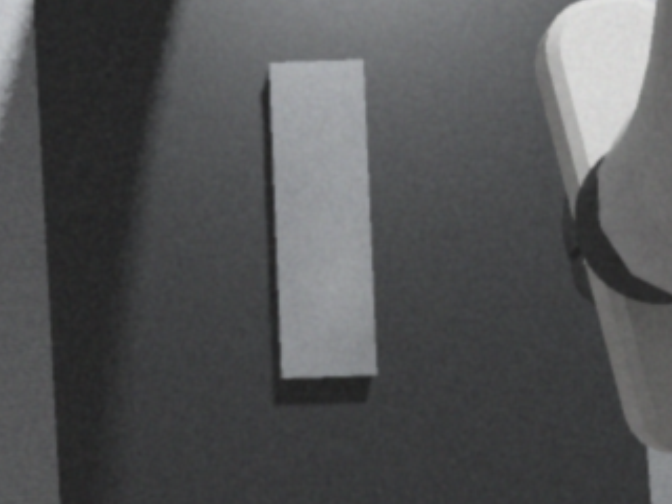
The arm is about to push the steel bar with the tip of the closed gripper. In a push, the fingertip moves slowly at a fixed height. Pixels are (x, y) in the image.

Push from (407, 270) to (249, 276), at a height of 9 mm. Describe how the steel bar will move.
It slides, and turns clockwise by about 45° (seen from above).
